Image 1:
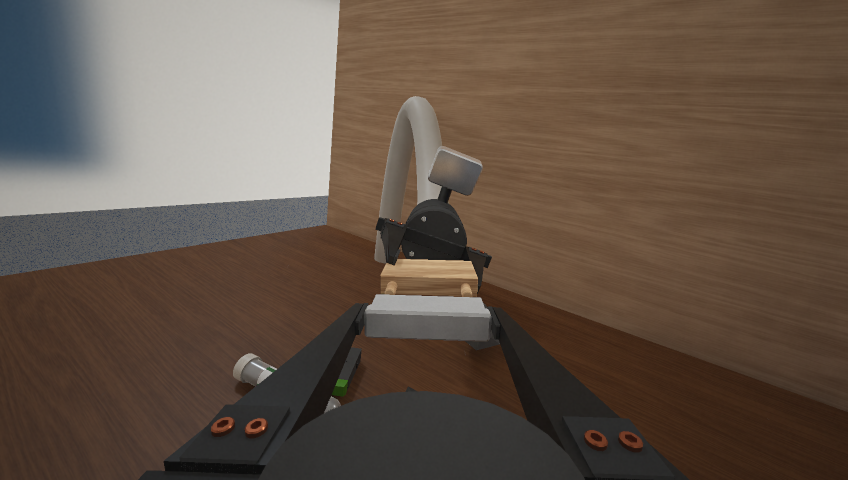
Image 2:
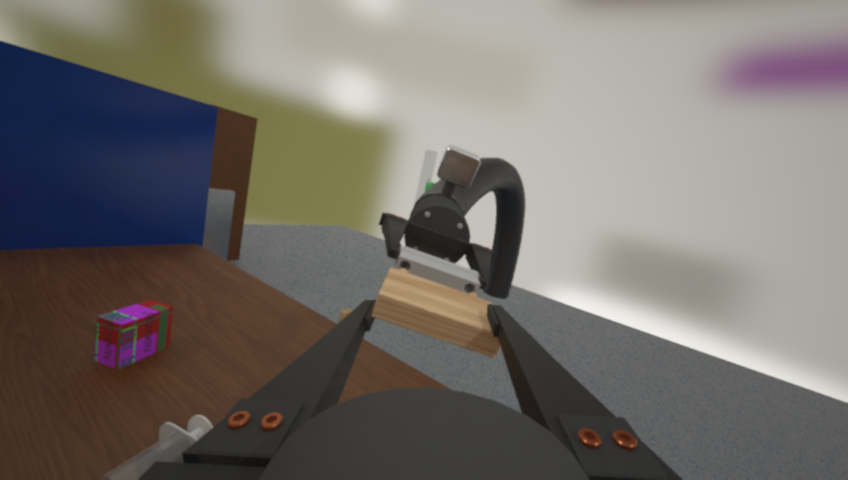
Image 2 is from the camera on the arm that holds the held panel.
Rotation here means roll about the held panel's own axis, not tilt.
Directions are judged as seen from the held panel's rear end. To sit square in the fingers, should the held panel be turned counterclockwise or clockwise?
counterclockwise
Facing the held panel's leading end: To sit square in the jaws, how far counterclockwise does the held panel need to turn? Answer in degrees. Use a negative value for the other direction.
-18
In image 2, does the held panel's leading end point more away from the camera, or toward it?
away
